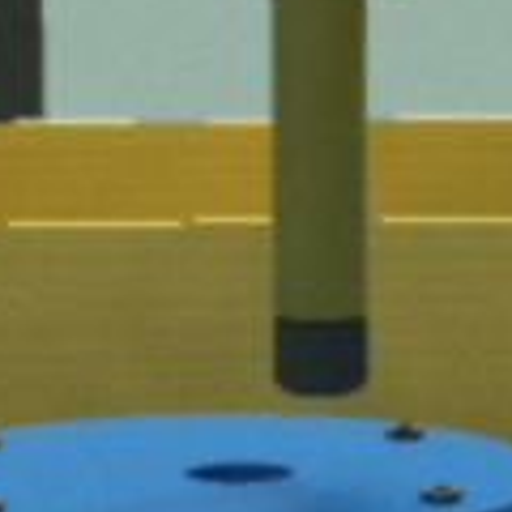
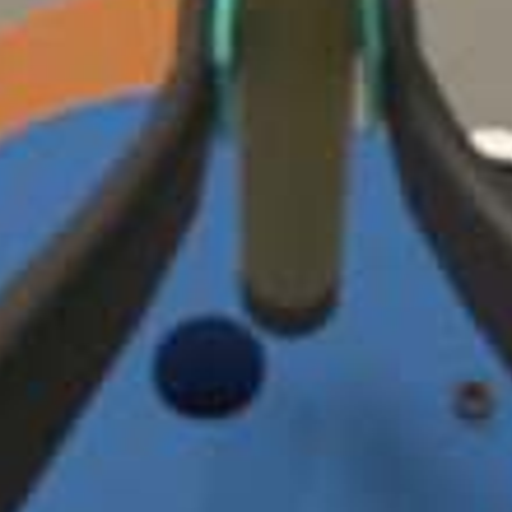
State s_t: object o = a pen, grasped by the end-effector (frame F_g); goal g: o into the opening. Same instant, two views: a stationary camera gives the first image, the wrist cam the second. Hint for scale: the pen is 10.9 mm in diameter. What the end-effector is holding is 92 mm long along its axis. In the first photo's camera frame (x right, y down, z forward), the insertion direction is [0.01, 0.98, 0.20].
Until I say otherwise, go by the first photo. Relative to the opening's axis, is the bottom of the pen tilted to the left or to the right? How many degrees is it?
0 deg

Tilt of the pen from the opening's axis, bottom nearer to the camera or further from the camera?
further

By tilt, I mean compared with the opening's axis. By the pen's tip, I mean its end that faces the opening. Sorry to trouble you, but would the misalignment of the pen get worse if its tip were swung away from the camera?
Yes

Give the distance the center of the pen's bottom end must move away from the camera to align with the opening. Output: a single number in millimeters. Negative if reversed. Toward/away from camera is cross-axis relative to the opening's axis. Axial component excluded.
1.9

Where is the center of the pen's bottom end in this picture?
[321, 388]

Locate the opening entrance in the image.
[239, 473]

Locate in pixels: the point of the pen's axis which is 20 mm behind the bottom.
[320, 216]

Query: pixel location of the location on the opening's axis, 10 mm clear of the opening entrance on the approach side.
[238, 387]

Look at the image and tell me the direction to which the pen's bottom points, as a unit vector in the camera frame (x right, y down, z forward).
[0.01, 0.97, 0.26]

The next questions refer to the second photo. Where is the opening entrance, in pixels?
[208, 367]

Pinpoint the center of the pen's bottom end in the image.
[289, 296]

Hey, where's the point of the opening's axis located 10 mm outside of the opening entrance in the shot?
[203, 325]

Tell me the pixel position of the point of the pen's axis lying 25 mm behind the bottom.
[292, 183]

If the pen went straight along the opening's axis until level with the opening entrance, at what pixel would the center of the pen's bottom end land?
[291, 339]

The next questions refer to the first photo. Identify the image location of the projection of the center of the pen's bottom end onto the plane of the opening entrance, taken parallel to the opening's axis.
[322, 475]

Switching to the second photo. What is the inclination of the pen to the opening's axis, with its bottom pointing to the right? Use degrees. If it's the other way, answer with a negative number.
-2

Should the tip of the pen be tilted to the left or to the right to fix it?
The tip should be tilted to the right.
